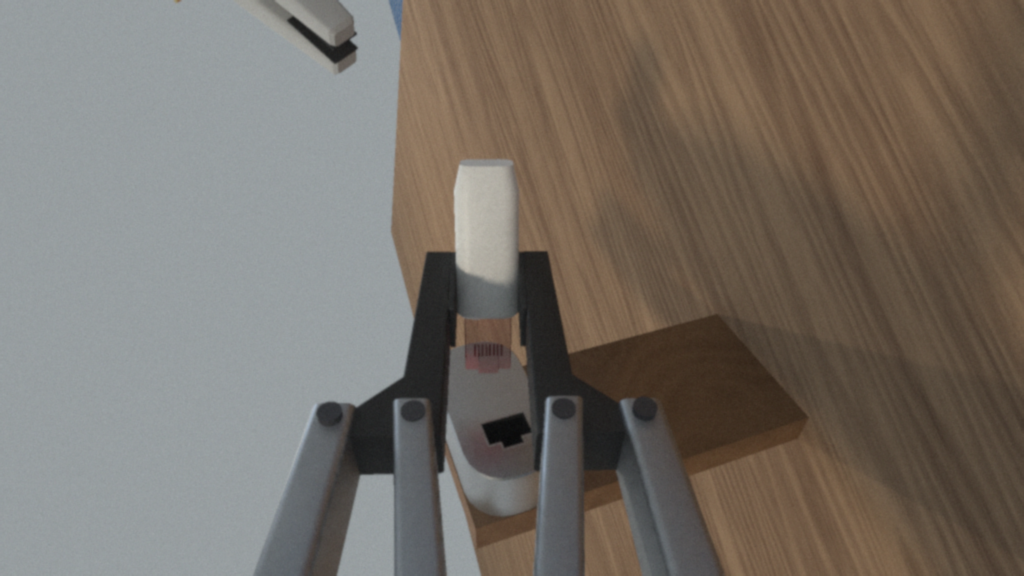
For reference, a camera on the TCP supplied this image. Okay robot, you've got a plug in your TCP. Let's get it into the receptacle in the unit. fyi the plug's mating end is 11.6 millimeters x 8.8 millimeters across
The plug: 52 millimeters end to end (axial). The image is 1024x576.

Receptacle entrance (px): [506, 428]

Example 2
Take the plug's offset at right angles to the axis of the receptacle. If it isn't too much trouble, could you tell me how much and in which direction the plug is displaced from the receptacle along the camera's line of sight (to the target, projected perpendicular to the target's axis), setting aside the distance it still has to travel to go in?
8 mm away from the camera
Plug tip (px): [488, 363]

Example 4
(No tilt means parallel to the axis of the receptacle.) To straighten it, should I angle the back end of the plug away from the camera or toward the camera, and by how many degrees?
Toward the camera, 20 degrees
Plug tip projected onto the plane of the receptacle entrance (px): [488, 404]
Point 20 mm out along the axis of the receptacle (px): [507, 379]

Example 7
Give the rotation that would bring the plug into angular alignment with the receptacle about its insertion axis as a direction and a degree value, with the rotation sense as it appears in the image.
anticlockwise 18 deg

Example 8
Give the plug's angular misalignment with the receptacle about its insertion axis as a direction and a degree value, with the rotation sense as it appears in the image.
clockwise 18 deg
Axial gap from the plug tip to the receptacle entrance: 17 mm
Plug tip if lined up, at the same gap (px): [507, 387]
